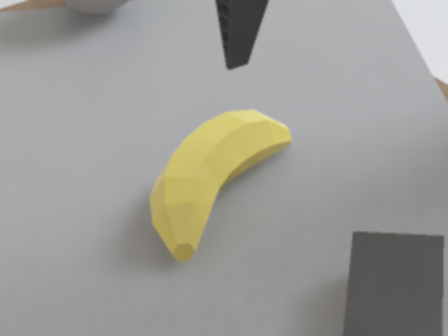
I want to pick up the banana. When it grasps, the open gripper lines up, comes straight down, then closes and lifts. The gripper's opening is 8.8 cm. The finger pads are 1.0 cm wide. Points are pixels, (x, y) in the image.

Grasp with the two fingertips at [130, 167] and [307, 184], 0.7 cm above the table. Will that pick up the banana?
Yes
